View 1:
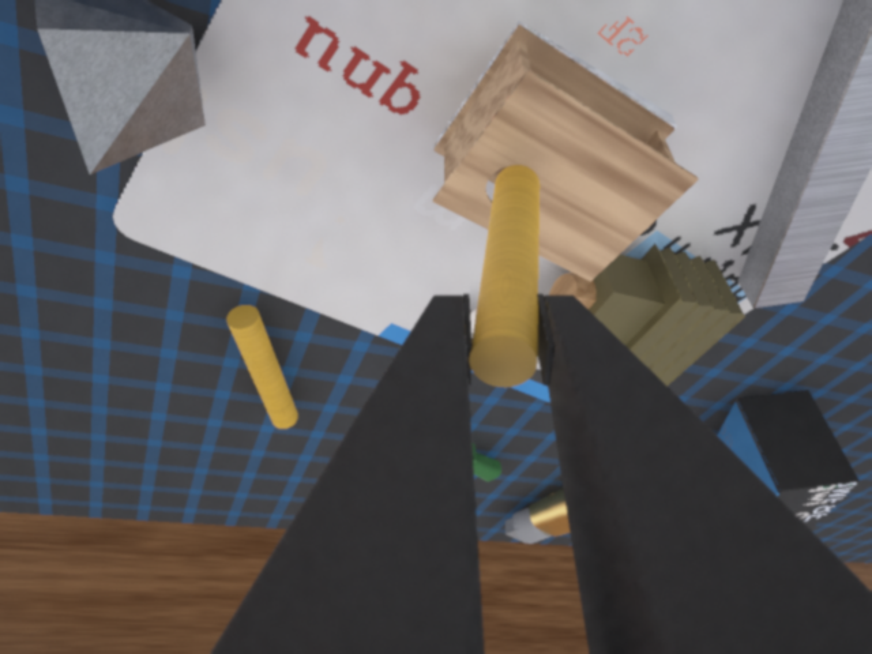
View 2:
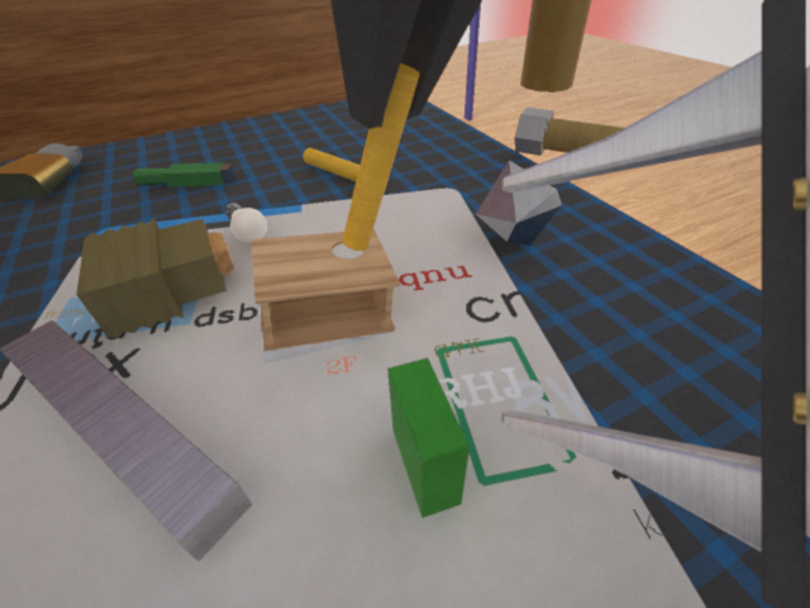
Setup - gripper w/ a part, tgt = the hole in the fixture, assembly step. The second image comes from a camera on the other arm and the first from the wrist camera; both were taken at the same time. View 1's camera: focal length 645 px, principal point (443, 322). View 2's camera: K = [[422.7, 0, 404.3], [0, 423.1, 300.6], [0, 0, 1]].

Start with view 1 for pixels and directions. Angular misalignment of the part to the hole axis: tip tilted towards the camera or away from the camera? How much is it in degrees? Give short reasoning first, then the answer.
If it were straight, the part would be seen about 35° from end-on
It's seen about 25° from end-on
Its back end leans 35 - 25 = 10° towards the camera, so its tip points away from the camera
Answer: Away, 10°

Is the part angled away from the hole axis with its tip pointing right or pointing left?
Right

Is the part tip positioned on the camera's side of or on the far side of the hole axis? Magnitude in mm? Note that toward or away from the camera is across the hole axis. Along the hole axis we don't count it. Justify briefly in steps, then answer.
View 1: tip at (517, 185), hole at (512, 188)
View 2: tip at (355, 242), hole at (347, 249)
Let g be the gap along the axis, d the offset away from view 1's camera, and s the offset to the right in view 1
s ≈ 1.5 mm
In view 1 it looks -0.5 mm out along the axis: 0.58 g + 0.82 d - 0.01 s = -0.5
In view 2 it looks 3.4 mm out along the axis: 0.84 g + 0.32 d - 0.44 s = 3.4
Solving: g = 6.9 mm, d = -5.5 mm
Answer: Camera's side, 5.5 mm
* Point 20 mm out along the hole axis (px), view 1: (517, 228)
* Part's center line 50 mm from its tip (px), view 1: (509, 277)
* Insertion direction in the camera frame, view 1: [0.00, -0.73, 0.69]
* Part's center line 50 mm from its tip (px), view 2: (381, 146)
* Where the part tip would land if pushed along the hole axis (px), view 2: (355, 254)
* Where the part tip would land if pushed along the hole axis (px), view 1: (515, 172)

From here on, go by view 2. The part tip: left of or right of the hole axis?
Right

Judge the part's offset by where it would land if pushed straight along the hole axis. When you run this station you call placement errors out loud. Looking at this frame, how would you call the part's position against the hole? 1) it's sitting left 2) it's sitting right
2
